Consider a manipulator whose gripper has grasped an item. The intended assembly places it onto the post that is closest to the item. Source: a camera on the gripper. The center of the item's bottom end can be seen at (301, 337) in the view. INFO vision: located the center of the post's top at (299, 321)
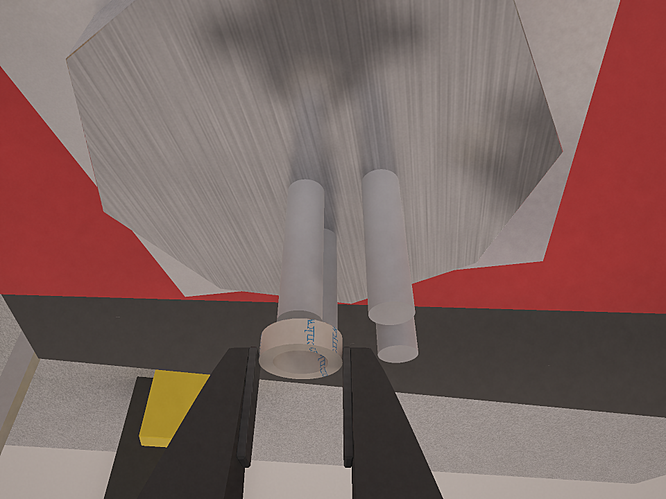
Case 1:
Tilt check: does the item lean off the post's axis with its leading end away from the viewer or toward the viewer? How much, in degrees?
toward, 0.1 degrees

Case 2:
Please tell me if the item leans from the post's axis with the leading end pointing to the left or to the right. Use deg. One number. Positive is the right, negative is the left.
0.0

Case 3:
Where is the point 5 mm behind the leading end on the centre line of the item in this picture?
(301, 354)

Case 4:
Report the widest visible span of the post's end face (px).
45 px

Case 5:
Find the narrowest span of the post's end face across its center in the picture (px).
22 px

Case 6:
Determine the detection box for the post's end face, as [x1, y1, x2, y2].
[277, 310, 322, 332]

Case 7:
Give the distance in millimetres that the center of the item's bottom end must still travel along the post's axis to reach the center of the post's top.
5 mm

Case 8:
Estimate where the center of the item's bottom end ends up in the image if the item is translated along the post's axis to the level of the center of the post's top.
(302, 321)

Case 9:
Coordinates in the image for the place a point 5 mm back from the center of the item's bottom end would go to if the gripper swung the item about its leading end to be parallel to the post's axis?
(301, 354)
